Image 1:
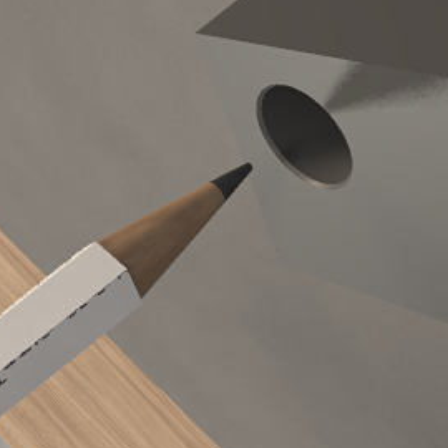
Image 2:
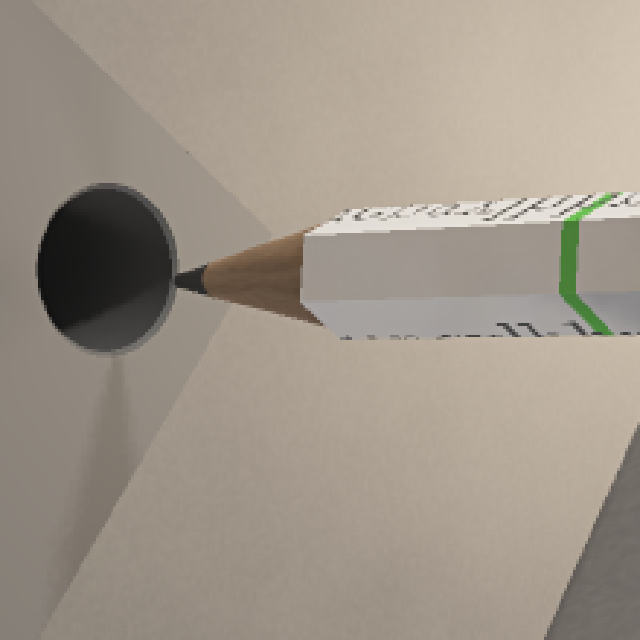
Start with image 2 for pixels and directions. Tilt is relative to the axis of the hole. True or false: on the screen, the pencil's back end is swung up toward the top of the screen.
True
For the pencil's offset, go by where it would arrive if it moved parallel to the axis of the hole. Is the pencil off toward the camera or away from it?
away
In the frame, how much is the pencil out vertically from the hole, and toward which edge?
0.9 mm, toward the bottom edge
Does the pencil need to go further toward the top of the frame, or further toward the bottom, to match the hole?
Further toward the top
